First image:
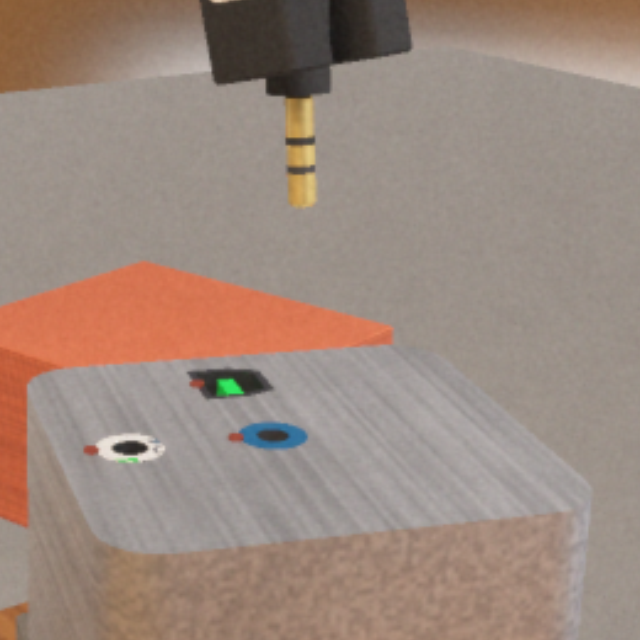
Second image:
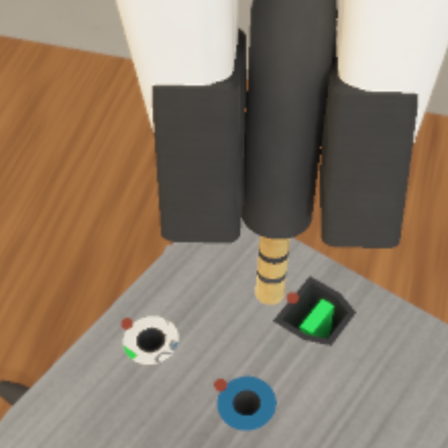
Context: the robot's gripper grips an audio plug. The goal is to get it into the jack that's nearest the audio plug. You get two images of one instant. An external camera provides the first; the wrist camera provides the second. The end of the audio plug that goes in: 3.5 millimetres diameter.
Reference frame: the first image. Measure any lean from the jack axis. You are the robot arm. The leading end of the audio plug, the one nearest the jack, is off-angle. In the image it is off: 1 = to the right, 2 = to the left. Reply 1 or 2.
1

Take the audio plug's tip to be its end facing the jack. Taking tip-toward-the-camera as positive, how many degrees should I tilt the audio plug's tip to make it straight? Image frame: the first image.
-6 degrees

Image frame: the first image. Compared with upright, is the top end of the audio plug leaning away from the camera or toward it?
away

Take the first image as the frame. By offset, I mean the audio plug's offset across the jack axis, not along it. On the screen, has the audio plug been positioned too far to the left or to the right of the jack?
It has been positioned too far to the right.

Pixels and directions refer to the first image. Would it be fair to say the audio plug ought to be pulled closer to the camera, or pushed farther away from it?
pulled
